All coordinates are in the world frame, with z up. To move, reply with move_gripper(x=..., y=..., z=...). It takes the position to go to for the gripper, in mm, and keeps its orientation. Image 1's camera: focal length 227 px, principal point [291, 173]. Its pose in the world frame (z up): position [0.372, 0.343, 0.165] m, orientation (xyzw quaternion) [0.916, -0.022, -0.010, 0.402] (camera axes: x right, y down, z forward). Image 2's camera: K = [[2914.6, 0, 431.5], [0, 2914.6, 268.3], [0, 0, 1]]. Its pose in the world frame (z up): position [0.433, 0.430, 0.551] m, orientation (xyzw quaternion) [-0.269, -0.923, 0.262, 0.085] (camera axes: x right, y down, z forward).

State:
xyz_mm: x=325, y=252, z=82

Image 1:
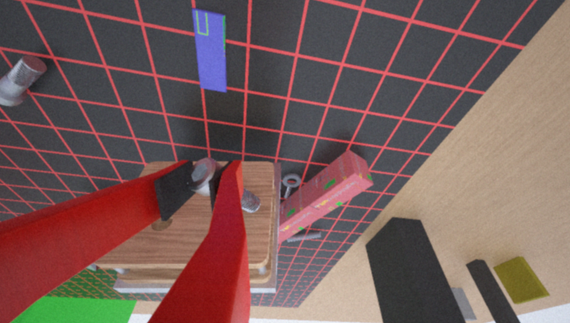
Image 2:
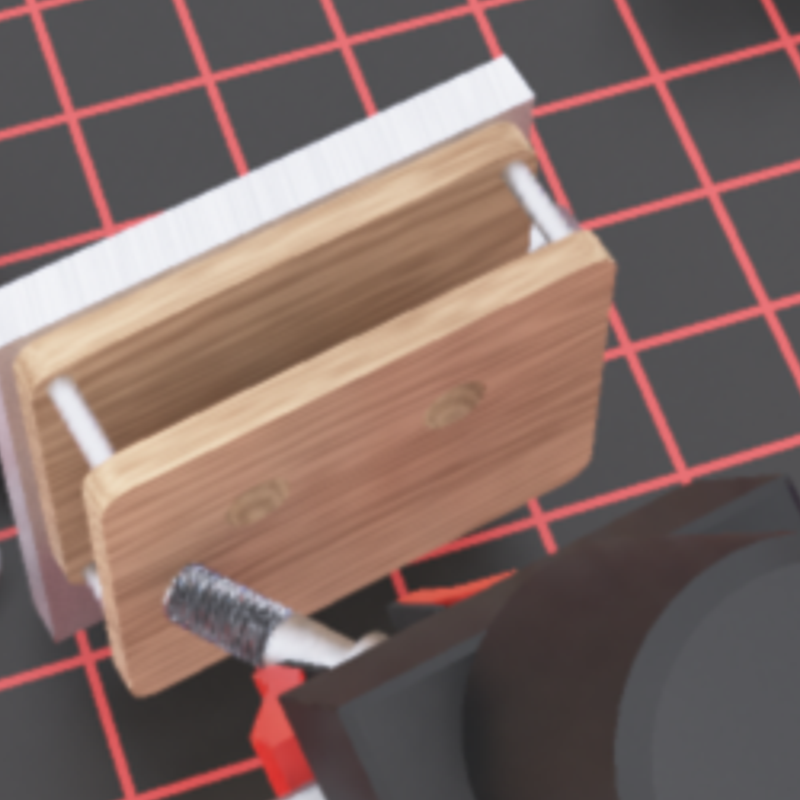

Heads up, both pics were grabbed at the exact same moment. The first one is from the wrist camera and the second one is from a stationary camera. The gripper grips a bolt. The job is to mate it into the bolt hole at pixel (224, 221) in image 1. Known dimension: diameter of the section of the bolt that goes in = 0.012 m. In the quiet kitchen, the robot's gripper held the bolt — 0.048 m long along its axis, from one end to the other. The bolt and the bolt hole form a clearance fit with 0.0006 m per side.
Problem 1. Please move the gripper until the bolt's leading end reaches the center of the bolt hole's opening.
move_gripper(x=307, y=249, z=93)

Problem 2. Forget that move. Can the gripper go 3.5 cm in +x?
move_gripper(x=360, y=252, z=82)
